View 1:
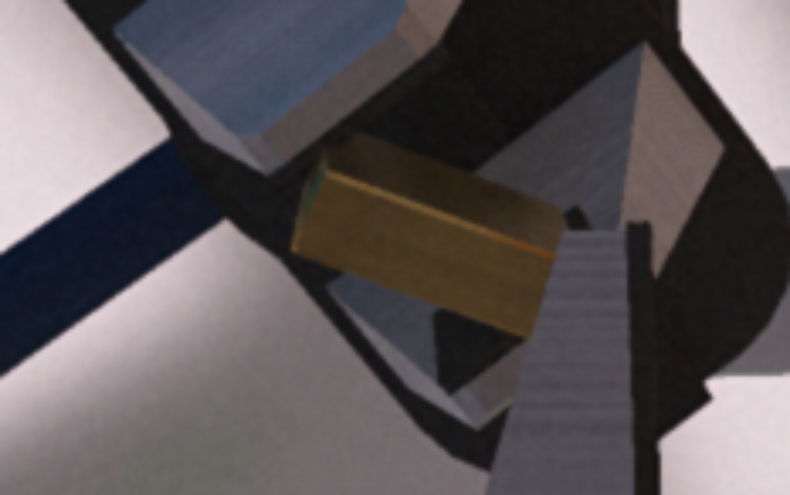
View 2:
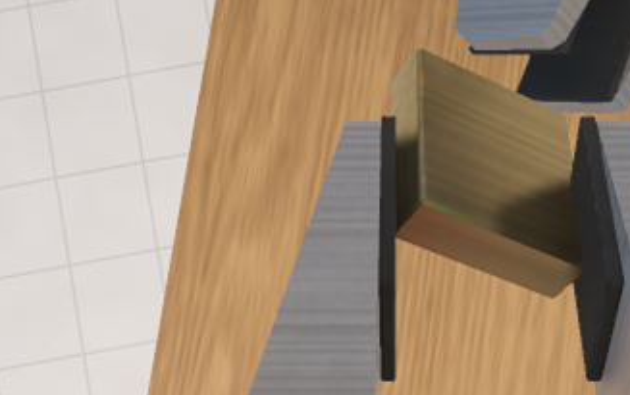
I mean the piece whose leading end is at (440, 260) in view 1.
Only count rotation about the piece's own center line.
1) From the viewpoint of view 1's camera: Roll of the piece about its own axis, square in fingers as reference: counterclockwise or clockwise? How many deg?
Counterclockwise, 31°
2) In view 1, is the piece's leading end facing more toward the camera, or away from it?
Toward
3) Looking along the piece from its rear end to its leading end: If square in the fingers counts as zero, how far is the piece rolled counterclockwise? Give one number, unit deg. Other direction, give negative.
-31
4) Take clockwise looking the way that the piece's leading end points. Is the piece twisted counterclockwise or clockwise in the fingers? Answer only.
Clockwise
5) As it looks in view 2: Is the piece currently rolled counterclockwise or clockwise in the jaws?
Clockwise
